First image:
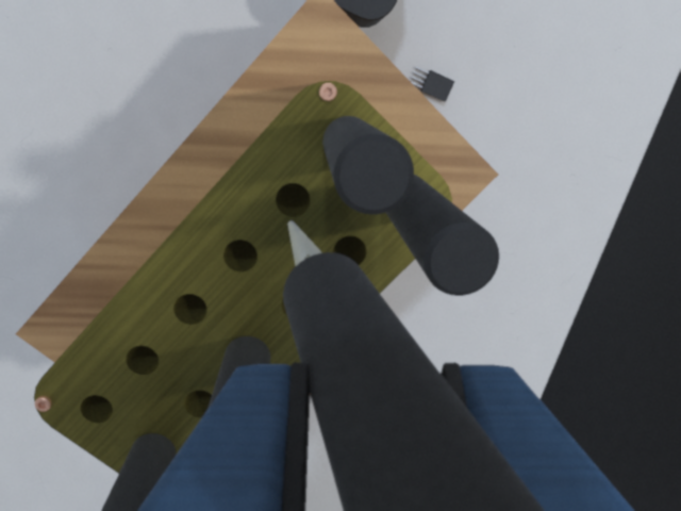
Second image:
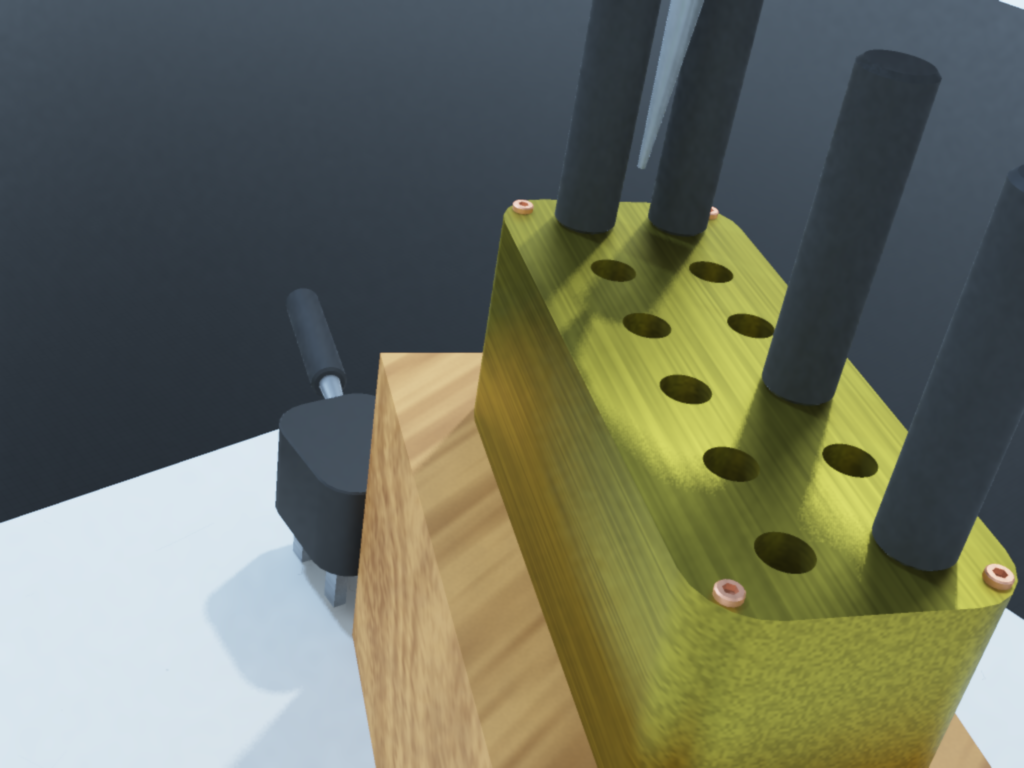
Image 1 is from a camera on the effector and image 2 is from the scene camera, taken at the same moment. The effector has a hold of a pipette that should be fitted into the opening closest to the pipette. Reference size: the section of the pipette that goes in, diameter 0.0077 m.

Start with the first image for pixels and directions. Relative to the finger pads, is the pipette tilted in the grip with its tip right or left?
Left
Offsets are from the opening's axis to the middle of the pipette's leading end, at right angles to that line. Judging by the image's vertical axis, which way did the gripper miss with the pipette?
Down
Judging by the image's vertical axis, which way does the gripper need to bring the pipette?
Up
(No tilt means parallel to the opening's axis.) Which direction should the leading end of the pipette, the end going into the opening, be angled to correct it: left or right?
right
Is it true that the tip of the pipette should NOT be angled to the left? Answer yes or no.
yes
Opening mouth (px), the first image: (293, 200)
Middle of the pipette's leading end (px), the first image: (291, 224)
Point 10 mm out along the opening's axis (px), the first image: (292, 207)
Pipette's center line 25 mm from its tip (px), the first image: (306, 254)
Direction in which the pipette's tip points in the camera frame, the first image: [-0.20, -0.28, 0.94]
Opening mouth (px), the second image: (613, 270)
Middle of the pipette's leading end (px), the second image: (641, 167)
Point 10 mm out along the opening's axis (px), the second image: (622, 226)
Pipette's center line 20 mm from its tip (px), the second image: (669, 65)
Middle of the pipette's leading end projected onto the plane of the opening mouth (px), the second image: (618, 272)
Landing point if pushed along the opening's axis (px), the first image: (293, 204)
